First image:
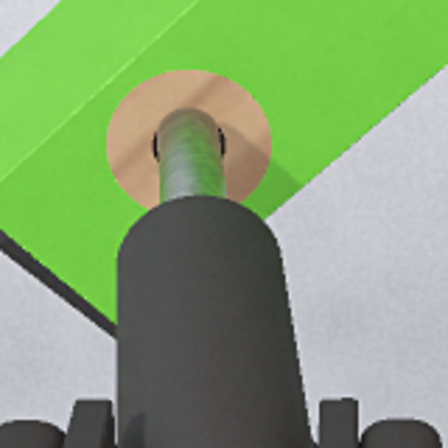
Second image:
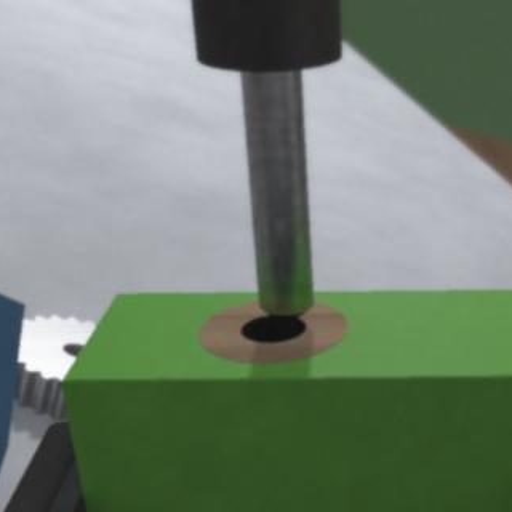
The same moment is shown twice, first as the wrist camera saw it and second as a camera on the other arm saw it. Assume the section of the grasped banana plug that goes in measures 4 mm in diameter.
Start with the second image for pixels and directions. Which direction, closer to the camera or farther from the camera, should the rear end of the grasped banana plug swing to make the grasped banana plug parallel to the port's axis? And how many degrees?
0°
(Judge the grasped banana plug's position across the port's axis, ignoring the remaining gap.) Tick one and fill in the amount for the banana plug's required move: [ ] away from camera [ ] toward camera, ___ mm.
Toward camera, 0.9 mm
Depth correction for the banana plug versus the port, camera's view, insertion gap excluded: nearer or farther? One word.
nearer
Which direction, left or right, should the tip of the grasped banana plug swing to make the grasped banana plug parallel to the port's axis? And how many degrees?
right, 1°
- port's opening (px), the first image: (189, 146)
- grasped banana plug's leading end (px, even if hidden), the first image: (187, 132)
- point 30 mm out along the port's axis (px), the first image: (204, 404)
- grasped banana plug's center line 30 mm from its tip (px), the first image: (209, 386)
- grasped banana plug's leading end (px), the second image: (287, 311)
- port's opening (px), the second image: (273, 329)
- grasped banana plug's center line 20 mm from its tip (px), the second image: (268, 24)
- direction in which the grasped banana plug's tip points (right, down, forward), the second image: [0.00, 0.88, 0.48]
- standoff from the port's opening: 0.09 cm
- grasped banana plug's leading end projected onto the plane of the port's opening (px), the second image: (288, 322)
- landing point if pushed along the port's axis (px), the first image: (187, 126)
